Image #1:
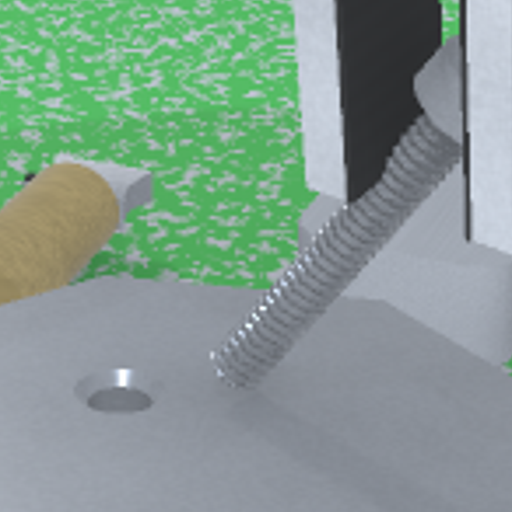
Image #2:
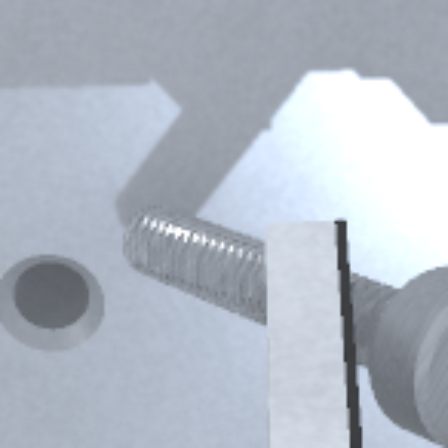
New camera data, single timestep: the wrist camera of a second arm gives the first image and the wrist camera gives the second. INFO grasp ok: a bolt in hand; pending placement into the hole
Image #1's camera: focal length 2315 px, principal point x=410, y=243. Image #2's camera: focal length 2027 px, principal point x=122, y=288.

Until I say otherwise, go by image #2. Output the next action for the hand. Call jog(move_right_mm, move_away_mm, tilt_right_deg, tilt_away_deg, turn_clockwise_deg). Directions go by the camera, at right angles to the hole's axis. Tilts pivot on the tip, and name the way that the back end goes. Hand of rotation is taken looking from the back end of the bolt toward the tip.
jog(-7.8, 8.5, -29, 19, 0)
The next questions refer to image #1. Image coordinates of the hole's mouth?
x=120, y=390
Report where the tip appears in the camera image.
x=233, y=371
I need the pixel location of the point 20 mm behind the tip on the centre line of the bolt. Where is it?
x=347, y=242
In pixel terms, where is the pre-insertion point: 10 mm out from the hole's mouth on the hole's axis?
x=120, y=304
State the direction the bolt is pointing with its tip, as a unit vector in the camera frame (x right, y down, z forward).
[-0.60, 0.66, 0.45]
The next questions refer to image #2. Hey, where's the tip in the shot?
x=152, y=240
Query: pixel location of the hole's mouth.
x=50, y=303
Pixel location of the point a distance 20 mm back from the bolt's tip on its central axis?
x=286, y=291
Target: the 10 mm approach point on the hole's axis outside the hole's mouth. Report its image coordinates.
x=39, y=362
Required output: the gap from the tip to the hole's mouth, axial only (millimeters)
2
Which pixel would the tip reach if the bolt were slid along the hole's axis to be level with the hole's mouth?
x=153, y=226
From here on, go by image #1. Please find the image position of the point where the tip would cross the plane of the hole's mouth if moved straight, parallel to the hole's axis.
x=232, y=391
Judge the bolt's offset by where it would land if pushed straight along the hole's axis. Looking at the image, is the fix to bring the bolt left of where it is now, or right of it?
The fix is to bring it left.
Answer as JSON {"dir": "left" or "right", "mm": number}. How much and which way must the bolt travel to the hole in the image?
{"dir": "left", "mm": 12}
